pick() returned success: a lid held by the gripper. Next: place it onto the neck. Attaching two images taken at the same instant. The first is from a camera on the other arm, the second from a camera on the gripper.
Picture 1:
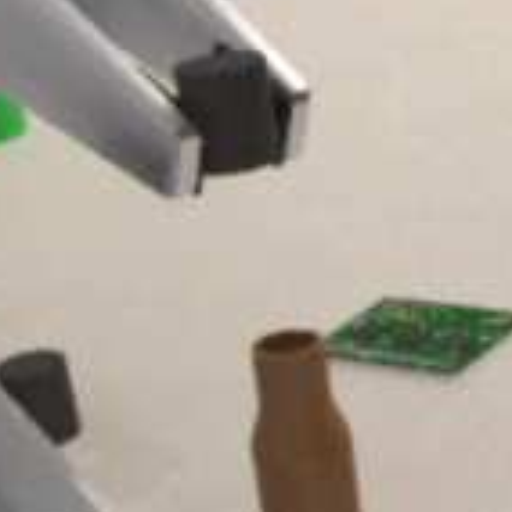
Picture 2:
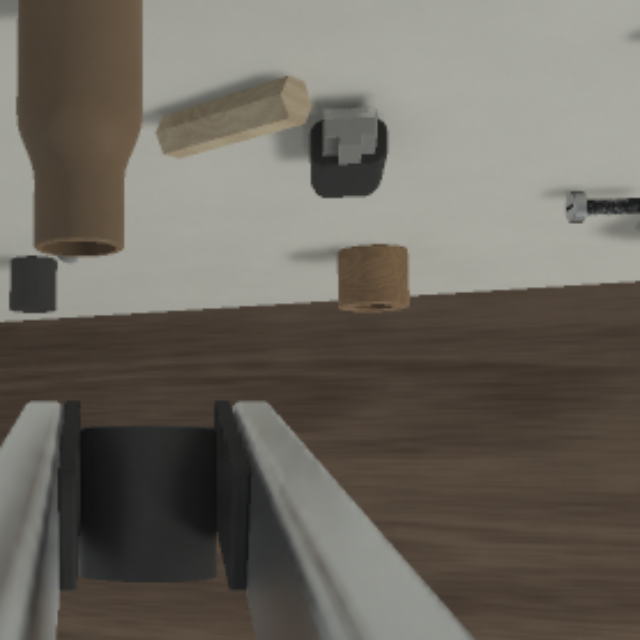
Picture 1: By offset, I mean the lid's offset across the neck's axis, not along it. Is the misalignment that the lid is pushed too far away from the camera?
Yes
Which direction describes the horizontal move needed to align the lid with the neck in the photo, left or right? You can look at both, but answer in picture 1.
Right
